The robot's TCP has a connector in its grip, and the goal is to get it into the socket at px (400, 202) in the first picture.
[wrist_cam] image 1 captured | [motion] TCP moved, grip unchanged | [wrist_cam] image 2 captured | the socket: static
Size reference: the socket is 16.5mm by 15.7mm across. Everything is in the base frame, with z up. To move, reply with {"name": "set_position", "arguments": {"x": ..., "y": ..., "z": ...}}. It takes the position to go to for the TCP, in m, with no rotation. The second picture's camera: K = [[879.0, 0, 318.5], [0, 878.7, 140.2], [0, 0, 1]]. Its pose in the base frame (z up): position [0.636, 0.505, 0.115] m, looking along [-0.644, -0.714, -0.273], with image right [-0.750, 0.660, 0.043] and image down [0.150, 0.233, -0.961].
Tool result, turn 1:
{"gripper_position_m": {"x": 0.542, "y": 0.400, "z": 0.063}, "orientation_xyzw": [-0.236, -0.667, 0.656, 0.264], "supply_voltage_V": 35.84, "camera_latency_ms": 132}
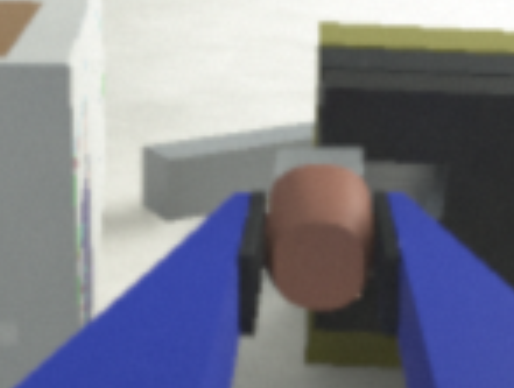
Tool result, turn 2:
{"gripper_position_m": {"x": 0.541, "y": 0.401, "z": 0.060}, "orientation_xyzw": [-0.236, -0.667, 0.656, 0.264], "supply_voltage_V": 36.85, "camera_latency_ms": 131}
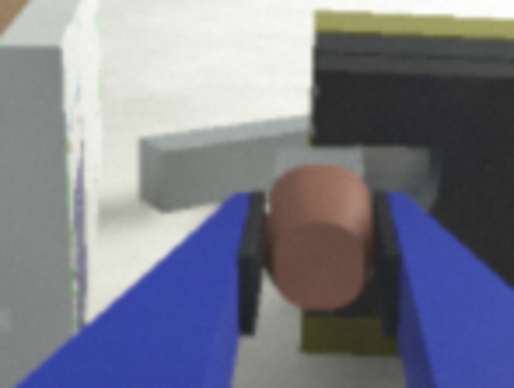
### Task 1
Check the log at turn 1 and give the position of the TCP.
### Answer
{"x": 0.542, "y": 0.400, "z": 0.063}

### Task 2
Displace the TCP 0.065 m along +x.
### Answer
{"name": "set_position", "arguments": {"x": 0.606, "y": 0.401, "z": 0.060}}
